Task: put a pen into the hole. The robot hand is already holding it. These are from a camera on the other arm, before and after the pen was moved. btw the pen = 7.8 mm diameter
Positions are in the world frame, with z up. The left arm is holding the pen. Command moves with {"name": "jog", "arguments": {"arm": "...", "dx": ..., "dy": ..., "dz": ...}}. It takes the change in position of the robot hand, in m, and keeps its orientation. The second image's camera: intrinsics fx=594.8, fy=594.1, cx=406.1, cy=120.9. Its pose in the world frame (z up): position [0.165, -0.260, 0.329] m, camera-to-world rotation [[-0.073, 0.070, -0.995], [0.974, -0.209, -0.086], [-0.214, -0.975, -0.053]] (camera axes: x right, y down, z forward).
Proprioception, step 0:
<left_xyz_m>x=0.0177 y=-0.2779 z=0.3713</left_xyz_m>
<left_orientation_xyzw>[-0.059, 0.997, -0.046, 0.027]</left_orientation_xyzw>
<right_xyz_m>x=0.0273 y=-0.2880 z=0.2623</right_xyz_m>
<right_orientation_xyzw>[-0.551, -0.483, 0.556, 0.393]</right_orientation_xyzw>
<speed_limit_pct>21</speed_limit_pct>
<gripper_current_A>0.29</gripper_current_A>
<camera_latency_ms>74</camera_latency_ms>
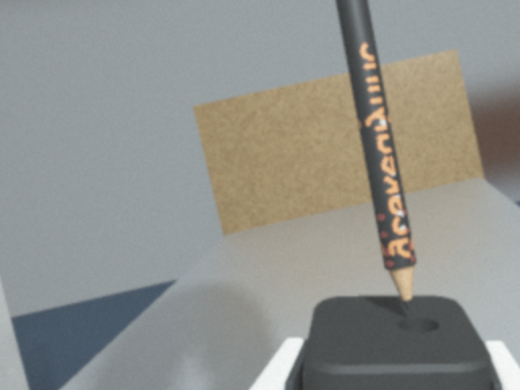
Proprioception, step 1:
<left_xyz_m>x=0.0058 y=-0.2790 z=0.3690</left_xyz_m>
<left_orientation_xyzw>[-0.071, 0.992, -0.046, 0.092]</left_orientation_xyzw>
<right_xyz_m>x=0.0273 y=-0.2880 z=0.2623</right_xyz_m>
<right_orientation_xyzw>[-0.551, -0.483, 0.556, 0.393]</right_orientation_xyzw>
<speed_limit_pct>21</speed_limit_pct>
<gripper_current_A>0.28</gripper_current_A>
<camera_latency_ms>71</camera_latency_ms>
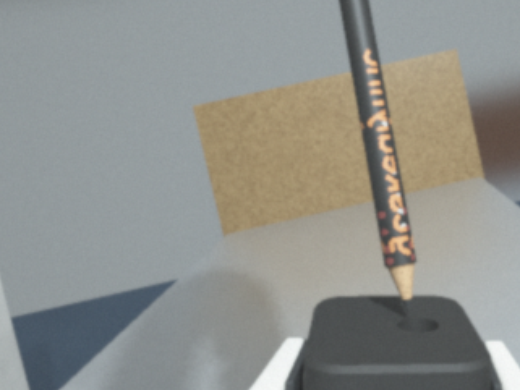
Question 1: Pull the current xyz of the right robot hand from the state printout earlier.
x=0.0273 y=-0.2880 z=0.2623
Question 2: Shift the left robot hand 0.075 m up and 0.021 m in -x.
{"name": "jog", "arguments": {"arm": "left", "dx": -0.0210, "dy": 0.0000, "dz": 0.0750}}
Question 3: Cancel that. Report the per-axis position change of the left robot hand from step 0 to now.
x=-0.0119 y=-0.0011 z=-0.0023
